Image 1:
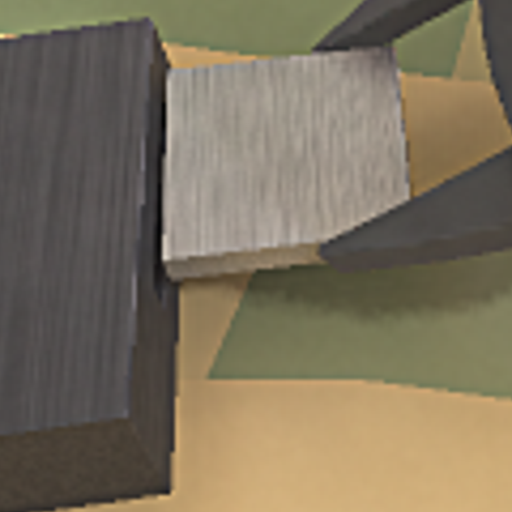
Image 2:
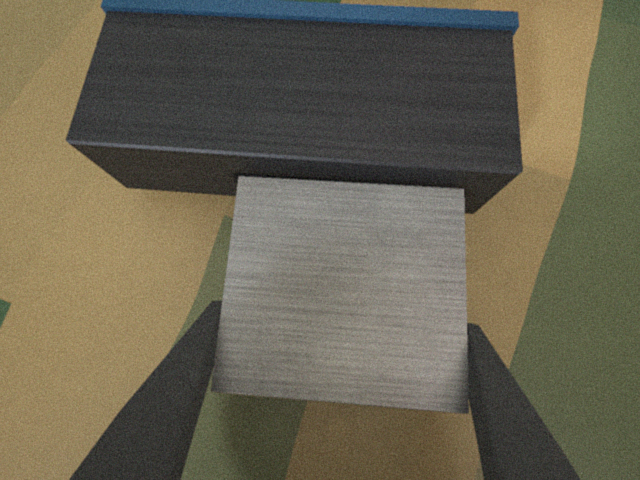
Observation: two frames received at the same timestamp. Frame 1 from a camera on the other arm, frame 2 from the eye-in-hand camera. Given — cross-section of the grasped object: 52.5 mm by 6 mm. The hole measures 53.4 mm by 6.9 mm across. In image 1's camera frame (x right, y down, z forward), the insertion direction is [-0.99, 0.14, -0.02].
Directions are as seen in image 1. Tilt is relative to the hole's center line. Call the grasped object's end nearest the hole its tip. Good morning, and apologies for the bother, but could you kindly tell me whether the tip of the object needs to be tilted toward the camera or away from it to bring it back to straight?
Away

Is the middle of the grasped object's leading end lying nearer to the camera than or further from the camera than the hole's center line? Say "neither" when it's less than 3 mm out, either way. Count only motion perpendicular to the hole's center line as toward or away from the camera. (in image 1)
neither

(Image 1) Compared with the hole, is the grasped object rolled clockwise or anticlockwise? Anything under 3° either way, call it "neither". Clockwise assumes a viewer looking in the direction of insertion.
neither

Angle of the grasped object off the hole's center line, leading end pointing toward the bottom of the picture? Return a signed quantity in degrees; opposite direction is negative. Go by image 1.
-2

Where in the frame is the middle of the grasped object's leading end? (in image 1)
x=167, y=170

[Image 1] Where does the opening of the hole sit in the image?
x=165, y=196

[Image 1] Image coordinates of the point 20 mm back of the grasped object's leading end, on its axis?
x=267, y=159

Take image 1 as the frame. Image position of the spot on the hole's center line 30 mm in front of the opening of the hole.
x=311, y=176

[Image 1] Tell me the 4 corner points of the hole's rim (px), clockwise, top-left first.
x=164, y=92, x=174, y=116, x=165, y=310, x=154, y=288

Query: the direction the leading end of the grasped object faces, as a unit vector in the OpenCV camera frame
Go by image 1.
[-0.99, 0.13, -0.08]

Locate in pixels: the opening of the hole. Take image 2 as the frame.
x=339, y=186

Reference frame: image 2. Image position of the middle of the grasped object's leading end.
x=348, y=186

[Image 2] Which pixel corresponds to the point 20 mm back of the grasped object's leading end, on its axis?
x=344, y=268

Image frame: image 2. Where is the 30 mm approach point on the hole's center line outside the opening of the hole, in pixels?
x=329, y=304

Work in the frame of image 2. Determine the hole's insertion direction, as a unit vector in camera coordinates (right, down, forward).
[0.09, -0.96, 0.28]

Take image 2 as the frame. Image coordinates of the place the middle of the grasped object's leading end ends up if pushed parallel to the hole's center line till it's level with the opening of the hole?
x=349, y=179

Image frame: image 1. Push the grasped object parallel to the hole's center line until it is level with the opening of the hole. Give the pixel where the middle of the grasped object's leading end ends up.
x=158, y=172

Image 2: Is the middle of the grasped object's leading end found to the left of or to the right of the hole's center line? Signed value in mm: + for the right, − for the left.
2.4

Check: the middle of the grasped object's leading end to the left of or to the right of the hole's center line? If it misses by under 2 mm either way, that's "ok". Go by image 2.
right
